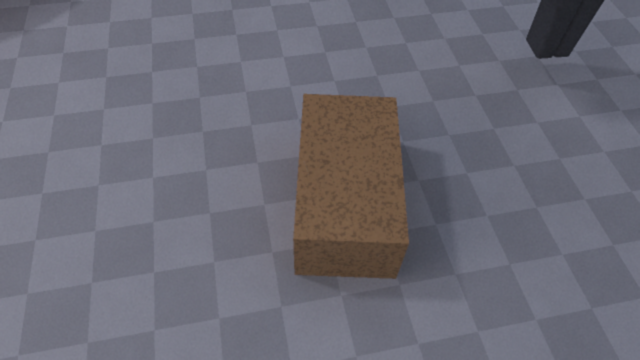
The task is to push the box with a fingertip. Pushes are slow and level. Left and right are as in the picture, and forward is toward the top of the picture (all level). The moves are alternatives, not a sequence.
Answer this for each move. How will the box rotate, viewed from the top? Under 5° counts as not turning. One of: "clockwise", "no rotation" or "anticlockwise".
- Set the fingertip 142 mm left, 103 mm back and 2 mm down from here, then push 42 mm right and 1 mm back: anticlockwise
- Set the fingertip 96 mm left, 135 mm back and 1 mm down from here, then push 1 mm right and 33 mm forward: no rotation
